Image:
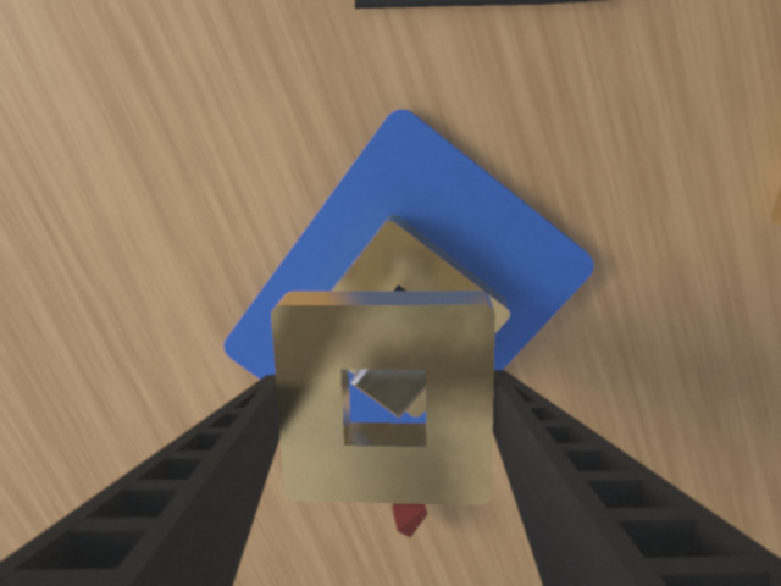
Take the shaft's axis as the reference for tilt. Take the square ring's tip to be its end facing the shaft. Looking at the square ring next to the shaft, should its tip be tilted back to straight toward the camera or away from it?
Its tip should be tilted back toward the camera.
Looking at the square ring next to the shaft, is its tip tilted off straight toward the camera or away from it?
Its tip is tilted off away from the camera.
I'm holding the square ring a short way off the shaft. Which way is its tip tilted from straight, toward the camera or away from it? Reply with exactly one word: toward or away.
away
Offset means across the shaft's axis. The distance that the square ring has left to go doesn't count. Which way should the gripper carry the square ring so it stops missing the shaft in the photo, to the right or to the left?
It should carry it to the right.
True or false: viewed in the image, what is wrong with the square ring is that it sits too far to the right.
False
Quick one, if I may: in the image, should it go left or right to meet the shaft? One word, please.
right
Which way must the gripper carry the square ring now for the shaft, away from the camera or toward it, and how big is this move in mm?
Away from the camera, 2.1 mm.
